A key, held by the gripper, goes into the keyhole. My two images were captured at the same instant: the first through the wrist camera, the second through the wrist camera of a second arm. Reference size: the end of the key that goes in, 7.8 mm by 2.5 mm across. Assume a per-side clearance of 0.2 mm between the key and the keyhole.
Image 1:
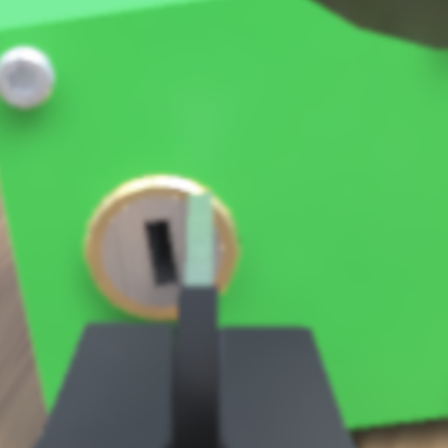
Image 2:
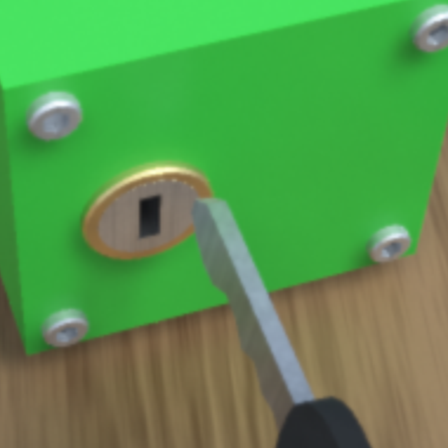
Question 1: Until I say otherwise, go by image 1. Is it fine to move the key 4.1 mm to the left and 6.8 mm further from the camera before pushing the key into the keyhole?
Not yet. Roll the key 9.4° anticlockwise, as seen from its back end. Then make that move, and push it straight in.
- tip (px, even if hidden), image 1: (200, 214)
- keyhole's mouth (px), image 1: (161, 252)
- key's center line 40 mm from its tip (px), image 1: (196, 395)
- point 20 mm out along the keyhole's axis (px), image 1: (155, 331)
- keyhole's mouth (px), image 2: (149, 216)
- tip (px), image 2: (202, 204)
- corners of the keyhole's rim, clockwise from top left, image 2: (138, 199), (161, 193), (160, 233), (138, 239)
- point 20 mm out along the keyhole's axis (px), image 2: (200, 340)
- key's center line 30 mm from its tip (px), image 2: (288, 403)
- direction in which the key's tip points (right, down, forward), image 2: [-0.32, -0.75, 0.57]
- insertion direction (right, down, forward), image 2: [-0.32, -0.75, 0.58]
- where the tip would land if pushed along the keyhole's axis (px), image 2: (190, 178)
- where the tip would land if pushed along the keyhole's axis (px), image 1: (200, 199)
